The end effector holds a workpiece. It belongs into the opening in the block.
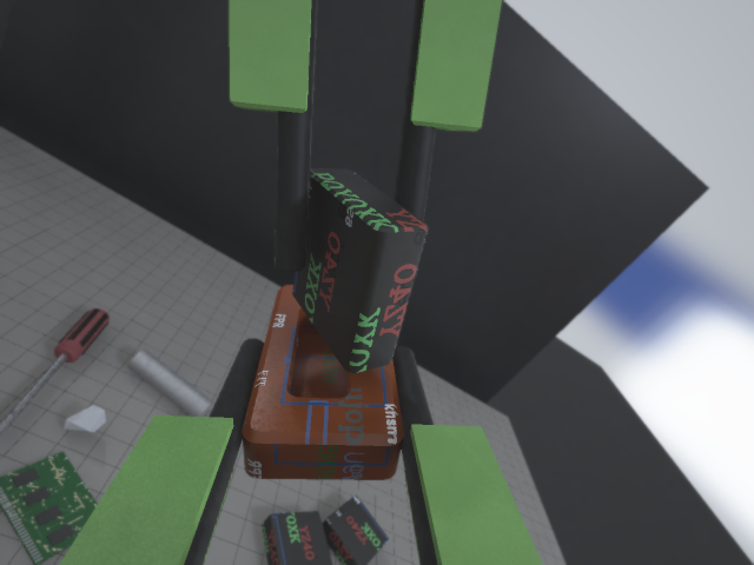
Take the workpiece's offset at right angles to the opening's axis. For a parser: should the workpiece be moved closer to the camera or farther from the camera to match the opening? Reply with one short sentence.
It should be moved closer to the camera.
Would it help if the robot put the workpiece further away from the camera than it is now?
No
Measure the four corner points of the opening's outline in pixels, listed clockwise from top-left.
(299,304), (349,307), (351,399), (284,396)
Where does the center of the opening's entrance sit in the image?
(322,345)
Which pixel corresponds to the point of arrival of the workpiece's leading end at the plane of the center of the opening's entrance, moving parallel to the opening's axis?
(337,341)
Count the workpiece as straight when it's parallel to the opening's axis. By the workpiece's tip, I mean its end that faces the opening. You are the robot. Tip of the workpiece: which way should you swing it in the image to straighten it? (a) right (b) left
a
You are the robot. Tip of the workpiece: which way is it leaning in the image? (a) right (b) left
b
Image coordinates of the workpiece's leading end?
(338,325)
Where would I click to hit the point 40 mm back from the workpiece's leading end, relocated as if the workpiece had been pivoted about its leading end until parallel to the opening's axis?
(347,210)
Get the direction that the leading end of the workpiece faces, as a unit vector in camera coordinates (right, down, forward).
[-0.19, 0.85, 0.49]
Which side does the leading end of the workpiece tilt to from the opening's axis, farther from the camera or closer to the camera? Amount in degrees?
0°
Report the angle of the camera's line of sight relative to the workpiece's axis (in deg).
54°
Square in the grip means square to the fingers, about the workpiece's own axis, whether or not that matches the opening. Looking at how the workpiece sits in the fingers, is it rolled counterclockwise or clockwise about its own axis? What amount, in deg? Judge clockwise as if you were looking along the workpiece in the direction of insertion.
Counterclockwise, 27°
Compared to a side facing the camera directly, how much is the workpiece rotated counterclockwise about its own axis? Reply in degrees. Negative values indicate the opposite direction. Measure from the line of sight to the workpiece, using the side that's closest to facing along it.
33
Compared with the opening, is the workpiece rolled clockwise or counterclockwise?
Counterclockwise
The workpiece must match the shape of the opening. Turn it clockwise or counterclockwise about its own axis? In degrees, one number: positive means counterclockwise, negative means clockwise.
-27
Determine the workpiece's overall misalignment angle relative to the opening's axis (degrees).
5°
